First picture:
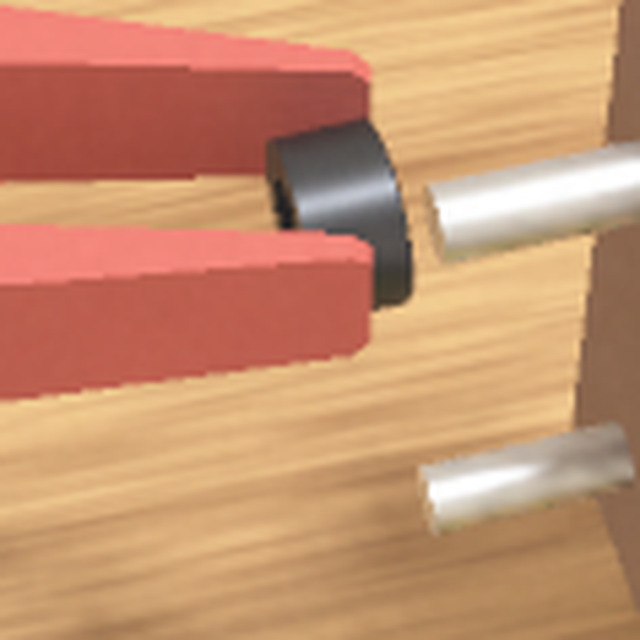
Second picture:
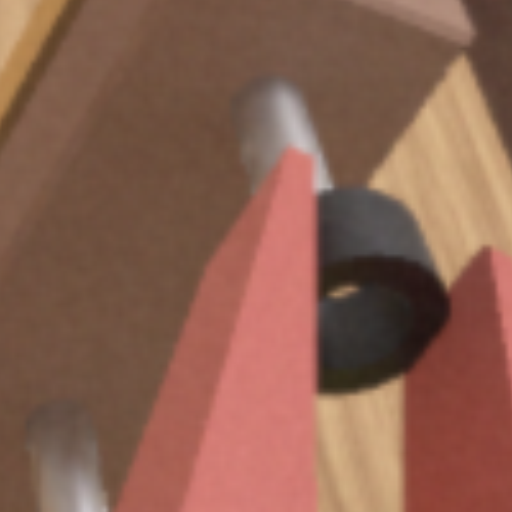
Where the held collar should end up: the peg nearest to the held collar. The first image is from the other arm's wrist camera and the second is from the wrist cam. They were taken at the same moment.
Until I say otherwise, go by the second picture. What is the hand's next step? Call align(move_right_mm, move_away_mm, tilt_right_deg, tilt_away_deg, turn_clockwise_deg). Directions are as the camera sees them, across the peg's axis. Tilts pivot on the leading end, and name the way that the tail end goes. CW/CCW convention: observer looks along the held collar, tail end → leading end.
align(-1.4, 2.3, -1, -1, 0)
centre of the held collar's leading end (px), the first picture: (387, 210)
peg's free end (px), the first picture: (434, 225)
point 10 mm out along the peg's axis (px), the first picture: (316, 251)
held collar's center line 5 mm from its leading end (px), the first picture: (328, 224)
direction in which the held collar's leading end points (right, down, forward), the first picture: [0.96, -0.23, 0.17]
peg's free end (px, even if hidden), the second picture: (311, 250)
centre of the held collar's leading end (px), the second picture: (330, 257)
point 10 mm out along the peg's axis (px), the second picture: (336, 334)
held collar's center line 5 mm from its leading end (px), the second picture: (345, 299)
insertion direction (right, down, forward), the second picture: [-0.22, -0.69, 0.69]
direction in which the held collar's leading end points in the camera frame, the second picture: [-0.25, -0.69, 0.68]
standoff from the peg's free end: 0.004 m
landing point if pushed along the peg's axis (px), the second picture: (320, 226)
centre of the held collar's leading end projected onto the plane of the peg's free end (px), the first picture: (433, 200)
